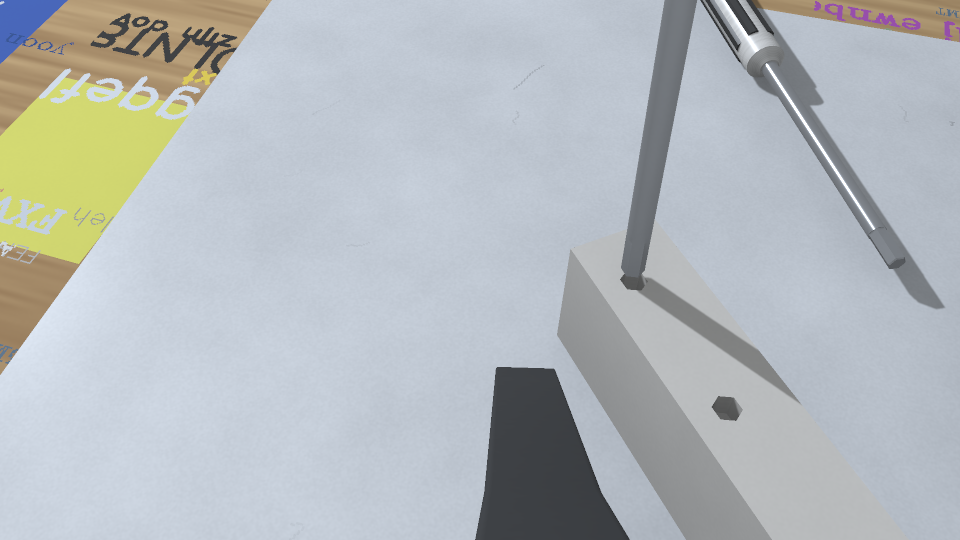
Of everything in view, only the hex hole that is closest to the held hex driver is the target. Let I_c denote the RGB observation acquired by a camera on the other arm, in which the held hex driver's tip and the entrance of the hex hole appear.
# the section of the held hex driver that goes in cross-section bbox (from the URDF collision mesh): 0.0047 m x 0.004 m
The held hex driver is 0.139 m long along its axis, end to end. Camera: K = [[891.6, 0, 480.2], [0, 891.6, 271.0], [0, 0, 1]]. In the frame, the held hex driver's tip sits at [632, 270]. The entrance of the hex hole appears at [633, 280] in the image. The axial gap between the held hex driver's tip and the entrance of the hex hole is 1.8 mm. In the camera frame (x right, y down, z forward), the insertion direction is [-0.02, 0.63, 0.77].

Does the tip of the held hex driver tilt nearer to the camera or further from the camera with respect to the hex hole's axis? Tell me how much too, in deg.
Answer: 1° nearer
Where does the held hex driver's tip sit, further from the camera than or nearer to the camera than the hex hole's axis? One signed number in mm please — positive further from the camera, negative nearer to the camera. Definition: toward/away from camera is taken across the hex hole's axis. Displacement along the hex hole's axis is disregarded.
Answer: +1.0
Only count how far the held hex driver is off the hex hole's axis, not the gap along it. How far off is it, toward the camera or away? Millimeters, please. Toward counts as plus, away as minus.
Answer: -1.0 mm
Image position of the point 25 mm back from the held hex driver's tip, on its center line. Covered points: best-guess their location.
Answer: [649, 177]
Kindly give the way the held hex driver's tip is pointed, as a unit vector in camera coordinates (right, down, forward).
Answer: [0.01, 0.66, 0.76]
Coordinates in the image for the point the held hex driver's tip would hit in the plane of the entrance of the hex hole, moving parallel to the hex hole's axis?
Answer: [631, 275]
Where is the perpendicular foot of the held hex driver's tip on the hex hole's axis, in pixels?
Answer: [635, 274]
